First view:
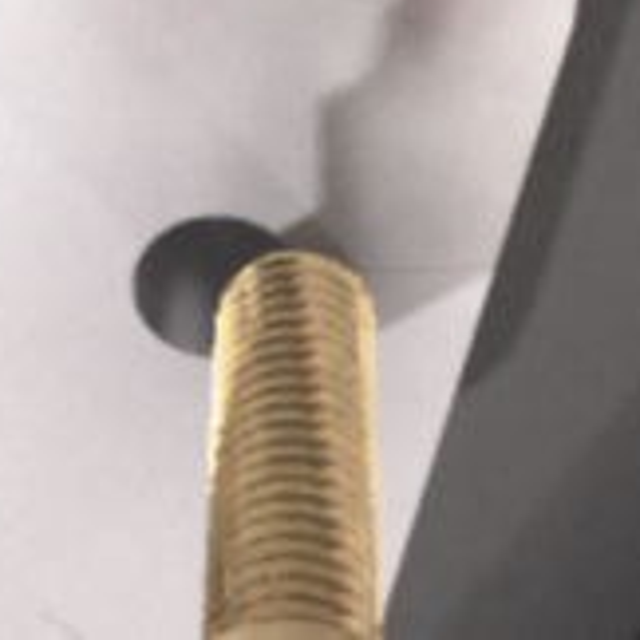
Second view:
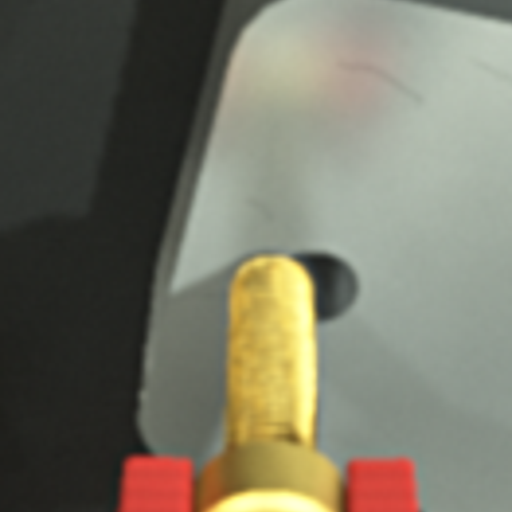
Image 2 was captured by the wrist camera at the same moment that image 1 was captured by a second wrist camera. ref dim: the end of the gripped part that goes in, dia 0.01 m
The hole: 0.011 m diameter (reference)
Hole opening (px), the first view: (217, 287)
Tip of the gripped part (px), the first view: (295, 312)
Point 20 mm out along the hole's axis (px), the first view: (206, 495)
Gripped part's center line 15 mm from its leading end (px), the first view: (293, 467)
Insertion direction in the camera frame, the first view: [0.00, -0.36, 0.93]
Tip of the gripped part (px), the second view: (272, 288)
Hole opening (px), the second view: (313, 287)
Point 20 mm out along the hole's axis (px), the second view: (315, 392)
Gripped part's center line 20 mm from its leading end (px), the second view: (270, 394)
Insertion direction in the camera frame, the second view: [0.00, -0.37, 0.93]
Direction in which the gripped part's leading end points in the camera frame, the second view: [0.00, -0.37, 0.93]
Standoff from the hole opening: 1.4 mm
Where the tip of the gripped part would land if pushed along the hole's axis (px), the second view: (272, 281)
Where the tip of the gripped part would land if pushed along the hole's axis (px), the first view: (295, 299)
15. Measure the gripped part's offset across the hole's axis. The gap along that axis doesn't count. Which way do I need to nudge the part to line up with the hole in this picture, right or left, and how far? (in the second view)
Right, 5.0 mm
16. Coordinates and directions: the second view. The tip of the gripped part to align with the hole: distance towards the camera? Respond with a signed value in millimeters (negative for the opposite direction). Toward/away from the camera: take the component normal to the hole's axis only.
-0.9
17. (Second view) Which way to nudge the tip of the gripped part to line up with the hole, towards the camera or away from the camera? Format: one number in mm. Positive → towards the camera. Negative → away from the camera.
-0.9
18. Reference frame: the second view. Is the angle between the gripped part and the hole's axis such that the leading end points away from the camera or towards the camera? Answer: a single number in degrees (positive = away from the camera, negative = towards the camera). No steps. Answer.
0
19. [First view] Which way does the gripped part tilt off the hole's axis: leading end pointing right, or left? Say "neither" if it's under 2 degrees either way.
neither
